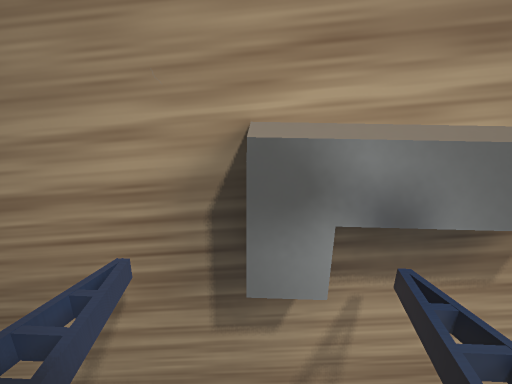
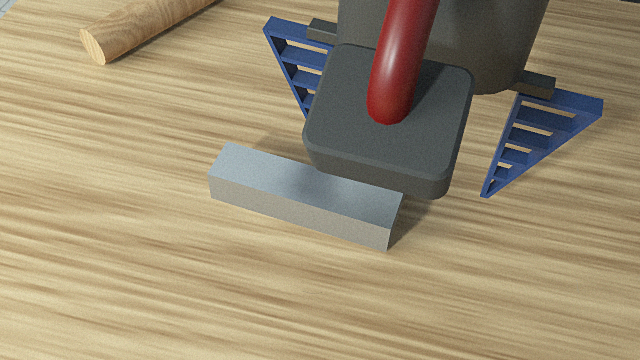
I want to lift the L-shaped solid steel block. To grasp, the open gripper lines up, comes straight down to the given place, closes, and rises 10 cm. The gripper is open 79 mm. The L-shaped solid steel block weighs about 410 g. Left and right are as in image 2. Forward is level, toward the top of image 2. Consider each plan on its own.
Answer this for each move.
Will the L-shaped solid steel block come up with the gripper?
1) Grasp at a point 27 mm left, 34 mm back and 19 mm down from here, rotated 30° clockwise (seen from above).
No
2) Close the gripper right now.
Yes
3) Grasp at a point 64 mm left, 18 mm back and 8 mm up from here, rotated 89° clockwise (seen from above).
No
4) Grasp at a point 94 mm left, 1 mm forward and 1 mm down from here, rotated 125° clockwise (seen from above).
No
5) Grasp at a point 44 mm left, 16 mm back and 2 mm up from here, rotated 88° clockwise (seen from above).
Yes
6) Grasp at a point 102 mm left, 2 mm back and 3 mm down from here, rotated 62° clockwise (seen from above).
No
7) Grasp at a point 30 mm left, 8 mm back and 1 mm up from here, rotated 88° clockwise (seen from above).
Yes
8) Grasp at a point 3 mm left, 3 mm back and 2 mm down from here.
Yes
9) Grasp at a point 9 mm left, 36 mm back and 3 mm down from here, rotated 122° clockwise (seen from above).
No
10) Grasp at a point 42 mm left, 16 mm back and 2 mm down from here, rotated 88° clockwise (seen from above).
Yes
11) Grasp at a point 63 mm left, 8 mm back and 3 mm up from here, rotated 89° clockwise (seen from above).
Yes
